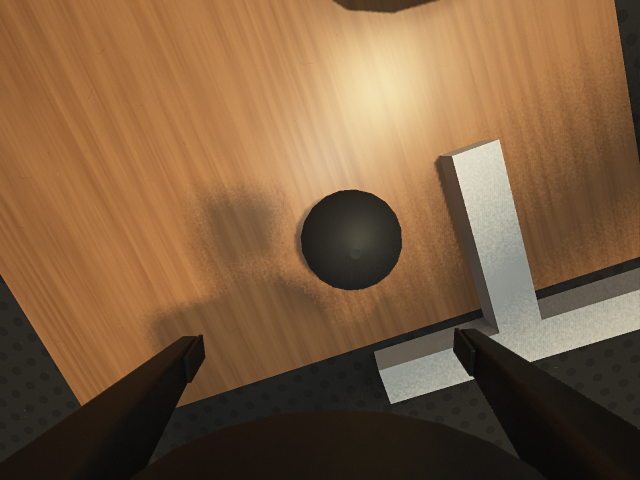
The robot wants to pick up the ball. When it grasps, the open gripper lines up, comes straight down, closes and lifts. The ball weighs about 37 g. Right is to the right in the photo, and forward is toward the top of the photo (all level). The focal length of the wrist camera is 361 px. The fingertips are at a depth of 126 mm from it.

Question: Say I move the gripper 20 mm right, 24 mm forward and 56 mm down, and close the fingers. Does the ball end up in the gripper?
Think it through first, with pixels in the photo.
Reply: Open fingertips: (279, 240) and (459, 235)
Their height above the table: 27 mm
Way in: clear.
The fingers overlap it by 22 mm from their tips.
Width at the pads: 47 mm
Once gripped, the pads press on it about 10° from head-on.
Weight: about 37 g
Center of mass: (351, 239), 2 mm horizontally from the middle of where it's gripped
The pads can hold that.
Answer: Yes.

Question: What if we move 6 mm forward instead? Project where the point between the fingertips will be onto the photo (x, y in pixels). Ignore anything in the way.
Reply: (328, 325)

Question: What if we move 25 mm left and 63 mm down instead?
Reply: (278, 279)

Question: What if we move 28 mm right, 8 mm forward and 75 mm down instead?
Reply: (376, 258)
